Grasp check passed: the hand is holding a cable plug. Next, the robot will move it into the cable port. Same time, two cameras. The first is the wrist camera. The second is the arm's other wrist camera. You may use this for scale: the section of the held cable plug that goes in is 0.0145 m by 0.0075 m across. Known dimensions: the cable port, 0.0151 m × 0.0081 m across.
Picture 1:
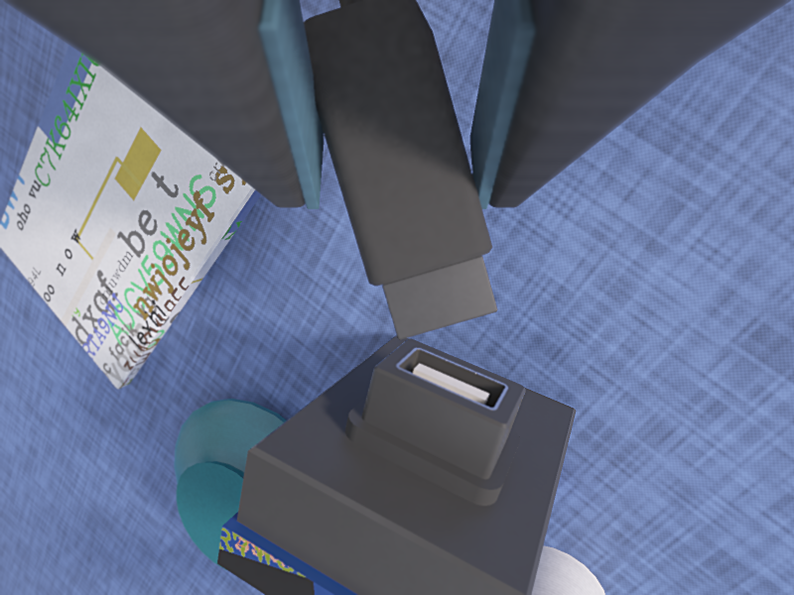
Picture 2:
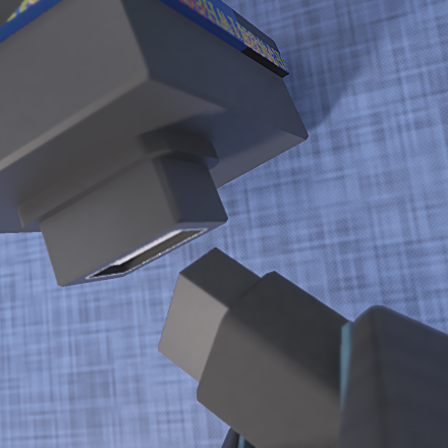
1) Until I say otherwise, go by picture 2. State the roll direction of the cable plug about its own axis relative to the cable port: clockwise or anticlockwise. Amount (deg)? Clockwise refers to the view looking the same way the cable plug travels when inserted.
24° anticlockwise

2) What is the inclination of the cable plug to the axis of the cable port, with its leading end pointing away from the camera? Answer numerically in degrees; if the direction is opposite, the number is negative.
18

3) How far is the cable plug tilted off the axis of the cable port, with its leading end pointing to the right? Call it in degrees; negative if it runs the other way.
-30

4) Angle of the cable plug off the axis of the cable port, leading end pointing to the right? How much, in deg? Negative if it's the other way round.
-30

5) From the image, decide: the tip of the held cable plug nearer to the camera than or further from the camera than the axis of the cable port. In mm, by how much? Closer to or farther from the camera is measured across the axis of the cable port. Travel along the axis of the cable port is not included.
2.0 mm nearer

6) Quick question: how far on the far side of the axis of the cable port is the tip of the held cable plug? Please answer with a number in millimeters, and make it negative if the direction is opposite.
-2.0

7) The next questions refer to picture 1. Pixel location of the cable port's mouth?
(452, 376)

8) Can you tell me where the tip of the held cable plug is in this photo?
(446, 322)

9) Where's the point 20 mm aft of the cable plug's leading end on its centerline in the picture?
(407, 189)

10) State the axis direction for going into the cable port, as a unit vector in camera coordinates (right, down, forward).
[-0.23, 0.90, 0.37]

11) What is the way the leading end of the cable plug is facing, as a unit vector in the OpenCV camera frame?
[0.28, 0.95, 0.09]

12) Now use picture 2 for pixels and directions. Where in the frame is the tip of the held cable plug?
(185, 297)

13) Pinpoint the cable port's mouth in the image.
(148, 252)

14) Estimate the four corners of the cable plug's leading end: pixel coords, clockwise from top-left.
(178, 271), (215, 245), (192, 319), (155, 350)

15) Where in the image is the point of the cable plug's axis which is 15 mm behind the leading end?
(275, 362)

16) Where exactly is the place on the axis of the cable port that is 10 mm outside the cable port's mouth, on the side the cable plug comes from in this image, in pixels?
(172, 320)

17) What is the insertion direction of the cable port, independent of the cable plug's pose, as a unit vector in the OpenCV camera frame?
[-0.41, -0.88, 0.25]

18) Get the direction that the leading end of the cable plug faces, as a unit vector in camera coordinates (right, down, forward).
[-0.83, -0.47, 0.28]

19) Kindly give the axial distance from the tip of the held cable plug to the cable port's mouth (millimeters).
8.0

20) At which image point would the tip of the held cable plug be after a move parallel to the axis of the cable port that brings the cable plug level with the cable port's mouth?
(165, 243)

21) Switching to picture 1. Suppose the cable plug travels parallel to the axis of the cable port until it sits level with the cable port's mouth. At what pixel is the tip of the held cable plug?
(432, 368)
